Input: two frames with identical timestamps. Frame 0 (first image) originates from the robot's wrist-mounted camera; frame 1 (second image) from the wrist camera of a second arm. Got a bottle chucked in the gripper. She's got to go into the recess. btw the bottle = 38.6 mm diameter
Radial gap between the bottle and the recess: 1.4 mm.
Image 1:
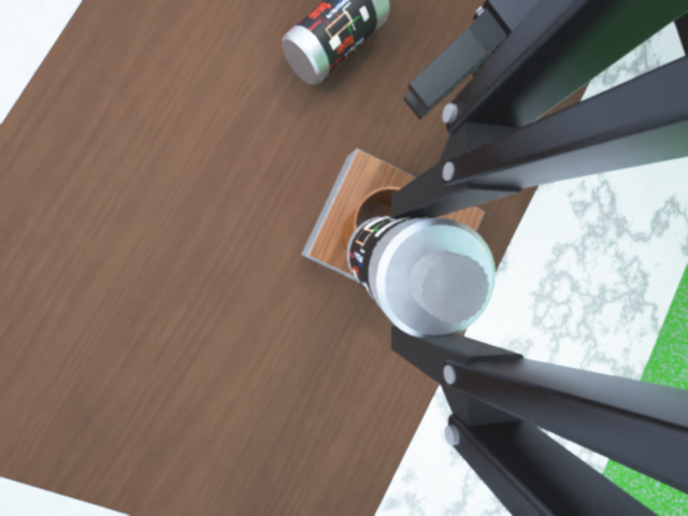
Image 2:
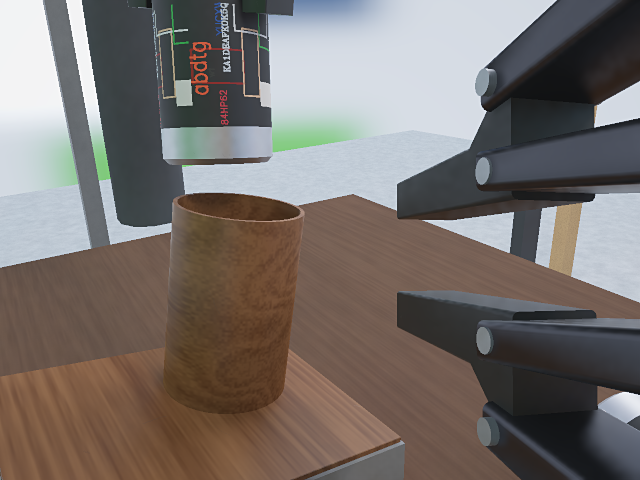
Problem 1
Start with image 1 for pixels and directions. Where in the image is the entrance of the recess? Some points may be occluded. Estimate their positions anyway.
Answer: (391, 224)
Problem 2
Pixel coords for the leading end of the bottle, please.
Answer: (382, 253)
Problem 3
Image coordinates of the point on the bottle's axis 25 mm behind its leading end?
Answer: (394, 258)
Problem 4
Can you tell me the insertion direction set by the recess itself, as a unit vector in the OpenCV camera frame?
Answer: [-0.10, 0.03, 0.99]
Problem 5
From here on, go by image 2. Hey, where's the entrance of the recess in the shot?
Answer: (240, 205)
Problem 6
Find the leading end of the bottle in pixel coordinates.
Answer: (219, 162)
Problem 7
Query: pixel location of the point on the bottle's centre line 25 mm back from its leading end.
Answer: (215, 91)
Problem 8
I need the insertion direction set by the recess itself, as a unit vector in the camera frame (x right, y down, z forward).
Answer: [-0.12, 0.96, 0.25]
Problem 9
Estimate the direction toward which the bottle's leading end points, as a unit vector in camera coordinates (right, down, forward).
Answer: [0.02, 0.98, 0.18]
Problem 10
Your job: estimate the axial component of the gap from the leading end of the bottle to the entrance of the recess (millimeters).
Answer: 11.5
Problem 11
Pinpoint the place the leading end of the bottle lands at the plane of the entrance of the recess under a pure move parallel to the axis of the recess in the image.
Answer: (216, 194)
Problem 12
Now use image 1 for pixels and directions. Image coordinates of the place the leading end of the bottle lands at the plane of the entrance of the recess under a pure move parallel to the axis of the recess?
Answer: (377, 254)
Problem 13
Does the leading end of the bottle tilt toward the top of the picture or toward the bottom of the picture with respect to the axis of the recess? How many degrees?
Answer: 9° up
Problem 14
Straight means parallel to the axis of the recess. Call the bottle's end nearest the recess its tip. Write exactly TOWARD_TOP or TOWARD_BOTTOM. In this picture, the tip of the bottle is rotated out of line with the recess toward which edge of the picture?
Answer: TOWARD_TOP
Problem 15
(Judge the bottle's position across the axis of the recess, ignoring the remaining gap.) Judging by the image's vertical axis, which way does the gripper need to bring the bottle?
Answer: Up
